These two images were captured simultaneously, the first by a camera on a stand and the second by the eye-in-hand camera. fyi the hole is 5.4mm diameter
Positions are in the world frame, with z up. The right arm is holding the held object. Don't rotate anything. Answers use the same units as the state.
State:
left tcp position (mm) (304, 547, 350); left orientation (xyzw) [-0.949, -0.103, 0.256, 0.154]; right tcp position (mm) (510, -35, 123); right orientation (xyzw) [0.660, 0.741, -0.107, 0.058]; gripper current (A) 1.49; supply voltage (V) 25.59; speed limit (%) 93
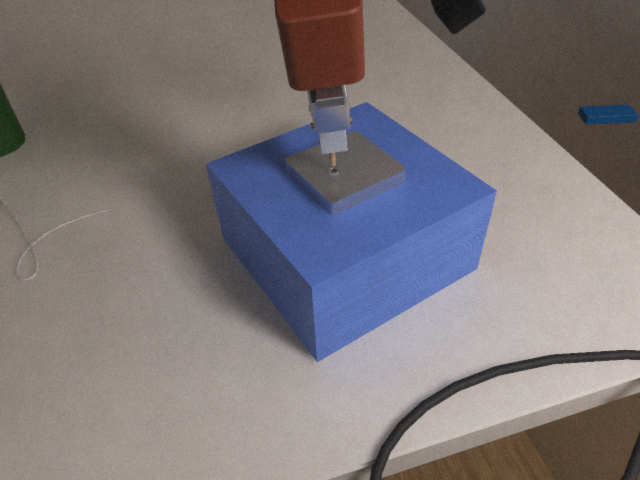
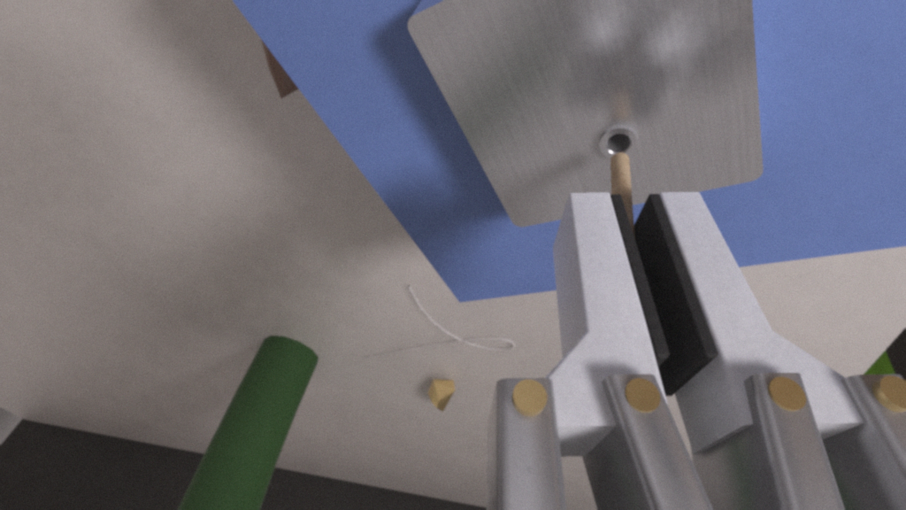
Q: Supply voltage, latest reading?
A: 25.59 V
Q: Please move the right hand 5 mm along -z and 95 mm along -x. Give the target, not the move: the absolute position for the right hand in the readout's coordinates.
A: (415, -35, 118)
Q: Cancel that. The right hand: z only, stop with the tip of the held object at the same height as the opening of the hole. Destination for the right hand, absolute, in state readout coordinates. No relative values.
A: (510, -35, 118)
